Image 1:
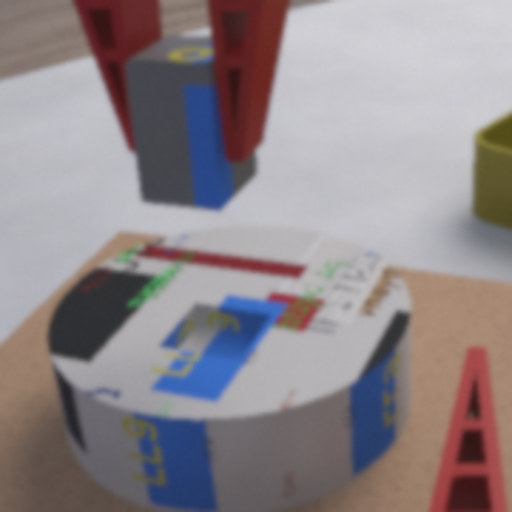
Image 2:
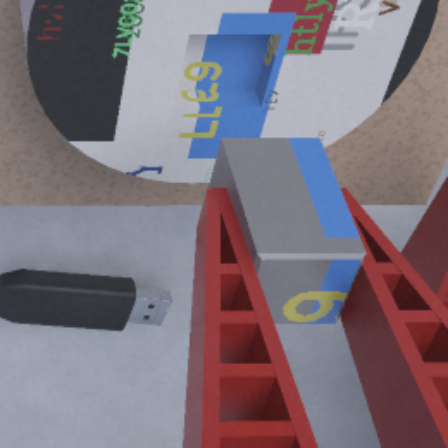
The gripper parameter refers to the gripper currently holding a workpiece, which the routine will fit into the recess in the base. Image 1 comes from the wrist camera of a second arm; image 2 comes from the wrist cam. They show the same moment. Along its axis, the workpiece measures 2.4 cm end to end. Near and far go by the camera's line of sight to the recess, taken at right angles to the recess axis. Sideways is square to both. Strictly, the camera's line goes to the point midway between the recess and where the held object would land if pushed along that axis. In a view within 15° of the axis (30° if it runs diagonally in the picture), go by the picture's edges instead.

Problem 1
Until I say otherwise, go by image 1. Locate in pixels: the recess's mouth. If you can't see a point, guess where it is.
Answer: (216, 330)
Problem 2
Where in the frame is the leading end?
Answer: (200, 190)
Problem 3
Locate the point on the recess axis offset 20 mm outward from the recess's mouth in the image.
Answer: (204, 226)
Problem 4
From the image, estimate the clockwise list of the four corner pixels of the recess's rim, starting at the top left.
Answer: (195, 302), (272, 314), (238, 360), (158, 346)
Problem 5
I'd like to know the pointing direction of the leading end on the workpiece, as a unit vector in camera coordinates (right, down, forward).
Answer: [0.01, 0.82, 0.58]
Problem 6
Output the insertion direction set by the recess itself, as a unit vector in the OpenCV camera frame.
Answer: [0.01, 0.82, 0.58]
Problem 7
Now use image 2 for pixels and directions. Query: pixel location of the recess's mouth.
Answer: (226, 71)
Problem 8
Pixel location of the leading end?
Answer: (258, 171)
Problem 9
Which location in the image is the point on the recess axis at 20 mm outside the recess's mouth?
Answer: (253, 151)
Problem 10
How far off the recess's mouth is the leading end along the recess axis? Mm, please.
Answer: 25.8 mm
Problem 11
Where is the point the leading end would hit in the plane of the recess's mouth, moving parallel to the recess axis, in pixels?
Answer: (223, 66)
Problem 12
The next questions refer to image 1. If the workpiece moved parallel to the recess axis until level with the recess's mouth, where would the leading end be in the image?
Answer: (215, 326)
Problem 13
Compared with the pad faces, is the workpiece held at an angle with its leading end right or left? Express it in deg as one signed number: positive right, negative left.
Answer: 0
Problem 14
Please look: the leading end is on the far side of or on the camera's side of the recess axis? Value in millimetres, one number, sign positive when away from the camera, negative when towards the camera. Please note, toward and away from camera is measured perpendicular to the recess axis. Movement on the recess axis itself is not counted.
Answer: +1.4
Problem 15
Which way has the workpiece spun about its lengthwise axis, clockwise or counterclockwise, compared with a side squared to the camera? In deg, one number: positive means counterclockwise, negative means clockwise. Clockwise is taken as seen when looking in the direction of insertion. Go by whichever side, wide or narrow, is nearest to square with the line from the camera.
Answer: -28
